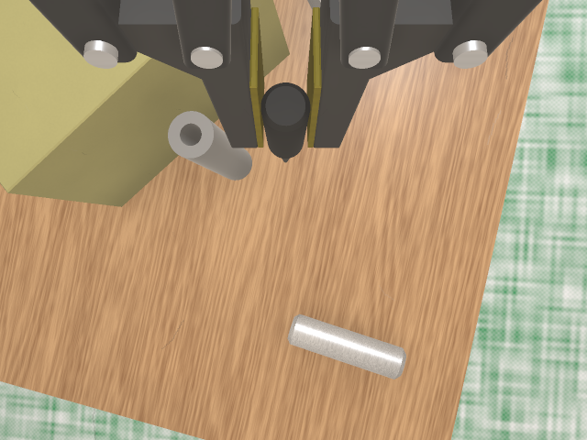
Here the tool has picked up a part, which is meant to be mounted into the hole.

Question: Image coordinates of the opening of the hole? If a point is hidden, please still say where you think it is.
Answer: (190, 134)
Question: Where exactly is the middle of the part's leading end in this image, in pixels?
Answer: (285, 160)
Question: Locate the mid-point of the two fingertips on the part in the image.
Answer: (285, 114)
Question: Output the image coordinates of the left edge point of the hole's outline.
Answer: (179, 134)
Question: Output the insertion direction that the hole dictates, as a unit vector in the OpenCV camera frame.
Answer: [0.13, 0.02, 0.99]
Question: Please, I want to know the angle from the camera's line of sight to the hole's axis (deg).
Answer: 22°
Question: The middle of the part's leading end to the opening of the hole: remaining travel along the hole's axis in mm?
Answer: 5 mm
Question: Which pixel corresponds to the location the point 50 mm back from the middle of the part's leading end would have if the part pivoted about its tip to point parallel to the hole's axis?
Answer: (259, 128)
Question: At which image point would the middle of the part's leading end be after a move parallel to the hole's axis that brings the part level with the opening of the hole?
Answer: (287, 162)
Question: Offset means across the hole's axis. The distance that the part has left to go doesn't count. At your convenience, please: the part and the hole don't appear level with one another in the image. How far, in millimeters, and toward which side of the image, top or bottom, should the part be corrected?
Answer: Toward the top, 11 mm
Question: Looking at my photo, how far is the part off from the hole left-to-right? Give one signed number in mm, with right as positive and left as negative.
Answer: +36 mm
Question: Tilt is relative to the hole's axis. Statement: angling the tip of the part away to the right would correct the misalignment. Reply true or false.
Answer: true
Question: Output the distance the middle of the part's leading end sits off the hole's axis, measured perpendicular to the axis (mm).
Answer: 37 mm
